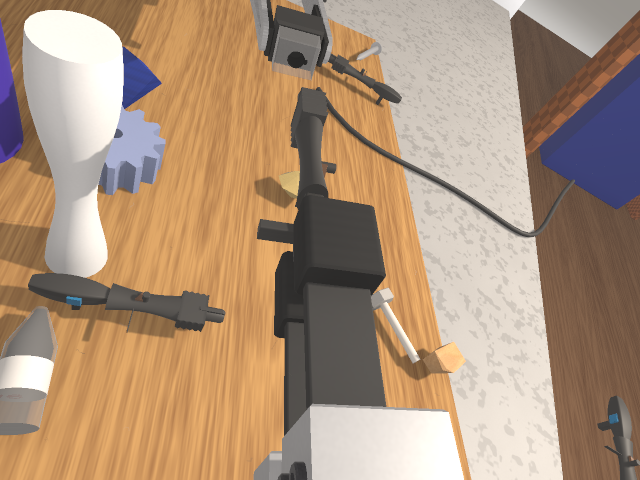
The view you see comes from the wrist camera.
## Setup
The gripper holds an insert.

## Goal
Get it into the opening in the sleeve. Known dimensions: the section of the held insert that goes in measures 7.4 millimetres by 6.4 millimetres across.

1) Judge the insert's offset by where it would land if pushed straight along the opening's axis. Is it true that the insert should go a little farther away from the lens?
Yes
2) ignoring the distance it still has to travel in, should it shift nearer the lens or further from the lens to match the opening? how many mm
further from the lens, 3.0 mm
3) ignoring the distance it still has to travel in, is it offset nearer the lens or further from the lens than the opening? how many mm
nearer the lens, 3.0 mm
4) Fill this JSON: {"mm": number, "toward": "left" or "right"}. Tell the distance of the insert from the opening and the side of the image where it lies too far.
{"mm": 3.3, "toward": "right"}
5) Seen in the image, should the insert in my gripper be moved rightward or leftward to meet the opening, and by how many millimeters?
Leftward, 3.3 mm
